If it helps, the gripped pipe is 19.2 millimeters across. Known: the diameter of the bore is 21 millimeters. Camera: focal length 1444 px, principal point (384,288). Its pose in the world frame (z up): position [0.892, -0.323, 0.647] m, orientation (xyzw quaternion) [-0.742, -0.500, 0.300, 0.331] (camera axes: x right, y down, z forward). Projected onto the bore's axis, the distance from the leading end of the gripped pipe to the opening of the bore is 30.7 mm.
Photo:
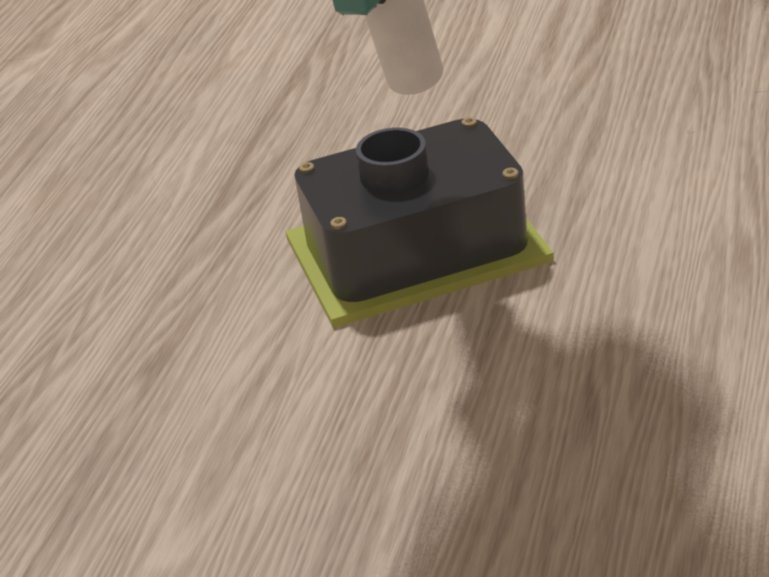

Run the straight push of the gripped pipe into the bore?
No. Swing the gripped pipe's top 8.4° to the right and 12.4° further from the camera, pivoting on its lower end. Shift the gripped pipe 11.1 mm to the left and 7.3 mm further from the camera. Then slide it straight in.

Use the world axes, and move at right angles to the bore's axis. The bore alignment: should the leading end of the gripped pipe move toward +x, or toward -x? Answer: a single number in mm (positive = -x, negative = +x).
+10.1

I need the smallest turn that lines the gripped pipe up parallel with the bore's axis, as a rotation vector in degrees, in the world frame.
[-11, -10, 0]

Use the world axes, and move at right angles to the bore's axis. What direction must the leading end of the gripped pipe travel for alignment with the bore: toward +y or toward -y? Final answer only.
-y

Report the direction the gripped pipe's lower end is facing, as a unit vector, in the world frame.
[-0.16, 0.20, -0.97]
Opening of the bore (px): (390,145)
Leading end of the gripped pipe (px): (414,74)
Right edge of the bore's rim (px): (420,142)
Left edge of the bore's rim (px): (360,149)
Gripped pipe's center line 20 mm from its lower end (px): (400,28)
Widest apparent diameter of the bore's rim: 60 px
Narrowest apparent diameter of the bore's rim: 31 px
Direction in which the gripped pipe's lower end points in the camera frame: [0.24, 0.62, 0.75]
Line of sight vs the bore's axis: 58.5°
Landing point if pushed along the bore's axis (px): (423,152)
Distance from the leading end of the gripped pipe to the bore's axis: 13.3 mm
